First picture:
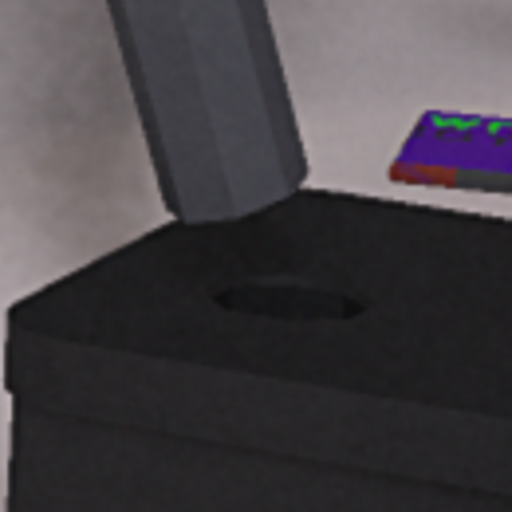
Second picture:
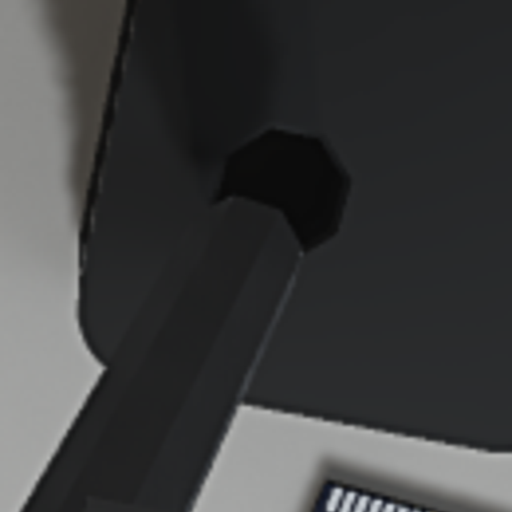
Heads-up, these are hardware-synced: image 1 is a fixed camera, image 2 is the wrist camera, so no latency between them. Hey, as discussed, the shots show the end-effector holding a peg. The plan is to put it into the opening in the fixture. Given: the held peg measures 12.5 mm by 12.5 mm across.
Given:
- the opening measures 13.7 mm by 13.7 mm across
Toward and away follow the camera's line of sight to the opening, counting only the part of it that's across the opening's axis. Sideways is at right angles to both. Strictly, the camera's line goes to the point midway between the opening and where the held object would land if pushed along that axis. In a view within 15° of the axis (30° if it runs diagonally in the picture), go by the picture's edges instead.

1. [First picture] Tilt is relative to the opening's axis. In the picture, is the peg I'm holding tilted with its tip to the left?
No

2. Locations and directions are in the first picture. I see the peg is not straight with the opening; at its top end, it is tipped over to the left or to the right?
It is tipped to the left.

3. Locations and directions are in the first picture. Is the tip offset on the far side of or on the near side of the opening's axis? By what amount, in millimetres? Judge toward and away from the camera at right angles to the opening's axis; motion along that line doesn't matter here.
2.9 mm to the near side

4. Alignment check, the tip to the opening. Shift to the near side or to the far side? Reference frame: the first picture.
far side

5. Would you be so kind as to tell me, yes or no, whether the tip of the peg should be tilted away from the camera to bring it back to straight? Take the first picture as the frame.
No

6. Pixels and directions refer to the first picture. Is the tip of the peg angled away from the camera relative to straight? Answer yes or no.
yes
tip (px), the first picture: (238, 196)
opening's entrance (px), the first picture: (289, 297)
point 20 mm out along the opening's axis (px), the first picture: (306, 79)
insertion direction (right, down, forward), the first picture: [-0.05, 0.90, 0.43]
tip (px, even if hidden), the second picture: (244, 251)
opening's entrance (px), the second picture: (280, 194)
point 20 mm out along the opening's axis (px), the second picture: (299, 245)
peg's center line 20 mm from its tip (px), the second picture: (199, 338)
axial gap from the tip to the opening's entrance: 9.7 mm
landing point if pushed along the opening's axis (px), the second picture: (237, 226)
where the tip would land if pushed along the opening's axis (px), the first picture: (231, 301)
